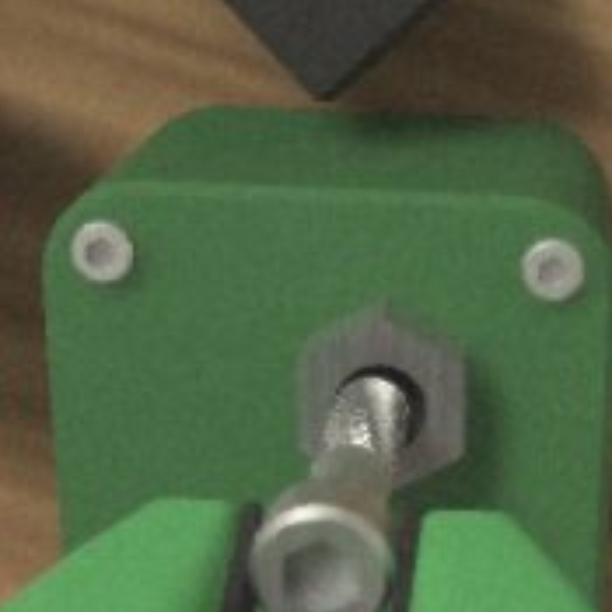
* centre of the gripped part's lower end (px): (371, 411)
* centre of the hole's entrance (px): (380, 409)
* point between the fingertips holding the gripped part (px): (335, 529)
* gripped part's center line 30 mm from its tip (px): (322, 571)
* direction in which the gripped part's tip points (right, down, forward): [0.00, -0.37, 0.93]
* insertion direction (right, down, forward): [0.00, -0.37, 0.93]
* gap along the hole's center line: 0 mm
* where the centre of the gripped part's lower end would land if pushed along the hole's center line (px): (372, 410)
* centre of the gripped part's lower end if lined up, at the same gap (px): (380, 409)
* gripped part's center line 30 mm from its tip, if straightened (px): (322, 571)
